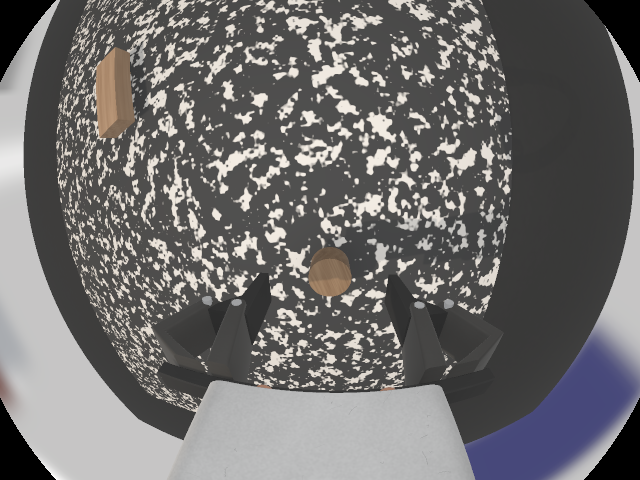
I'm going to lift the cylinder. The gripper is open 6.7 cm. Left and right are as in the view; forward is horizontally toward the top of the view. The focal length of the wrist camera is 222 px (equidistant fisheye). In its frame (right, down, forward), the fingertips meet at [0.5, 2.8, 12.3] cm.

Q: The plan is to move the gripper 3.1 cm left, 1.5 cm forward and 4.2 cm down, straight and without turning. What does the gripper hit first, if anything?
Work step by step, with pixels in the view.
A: Path of the gripper's tip: [328, 289] to [285, 240]
Height above the table: 3.9 cm to -0.3 cm
After 3.4 cm, a finger hits the cylinder at [350, 274].
Answer: The cylinder
